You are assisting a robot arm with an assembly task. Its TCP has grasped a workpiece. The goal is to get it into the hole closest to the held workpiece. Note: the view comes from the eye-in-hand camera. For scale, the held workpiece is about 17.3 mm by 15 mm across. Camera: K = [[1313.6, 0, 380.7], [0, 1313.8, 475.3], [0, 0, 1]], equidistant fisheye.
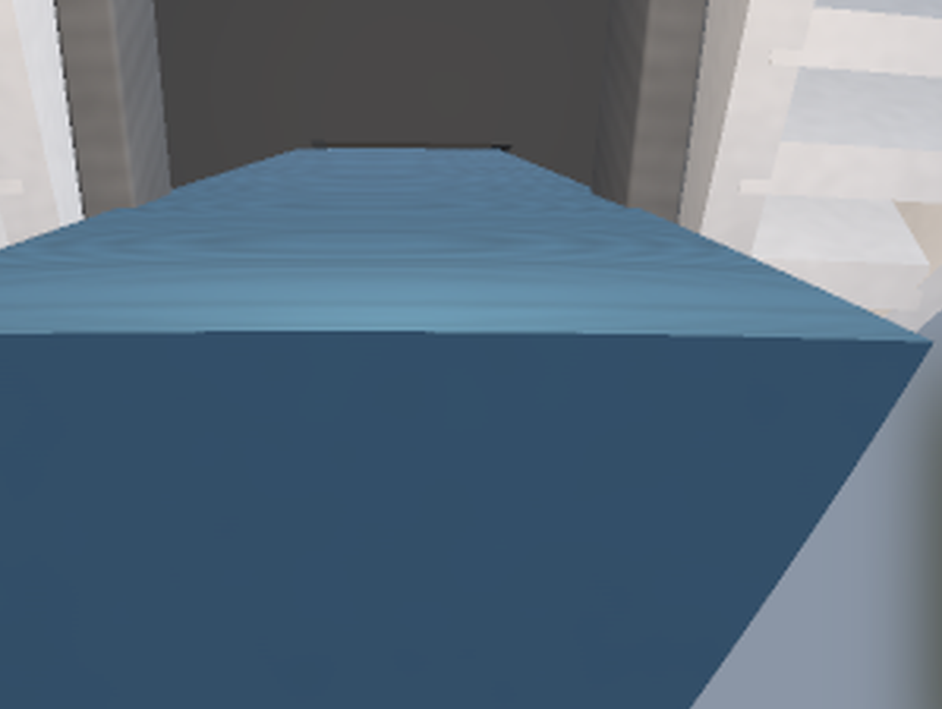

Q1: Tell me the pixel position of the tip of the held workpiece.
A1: (398, 205)

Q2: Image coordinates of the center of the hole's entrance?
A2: (410, 200)

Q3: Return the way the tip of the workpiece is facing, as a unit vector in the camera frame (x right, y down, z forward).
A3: [0.02, -0.27, 0.96]

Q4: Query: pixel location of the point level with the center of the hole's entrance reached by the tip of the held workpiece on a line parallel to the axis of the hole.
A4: (397, 189)

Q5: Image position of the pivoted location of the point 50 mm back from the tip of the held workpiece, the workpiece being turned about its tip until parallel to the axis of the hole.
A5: (401, 275)

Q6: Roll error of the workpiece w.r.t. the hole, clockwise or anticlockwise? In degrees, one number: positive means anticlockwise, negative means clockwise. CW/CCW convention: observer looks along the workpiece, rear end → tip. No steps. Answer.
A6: 1

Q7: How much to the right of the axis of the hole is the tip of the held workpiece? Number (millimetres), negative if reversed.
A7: -1.3

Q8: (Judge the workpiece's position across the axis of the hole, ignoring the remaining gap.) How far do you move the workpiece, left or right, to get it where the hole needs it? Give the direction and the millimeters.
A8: 1.3 mm right

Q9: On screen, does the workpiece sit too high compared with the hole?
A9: Yes

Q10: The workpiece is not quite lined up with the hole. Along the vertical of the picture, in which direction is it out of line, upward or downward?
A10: Upward

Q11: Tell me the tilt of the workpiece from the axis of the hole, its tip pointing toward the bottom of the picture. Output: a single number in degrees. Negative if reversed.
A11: 0
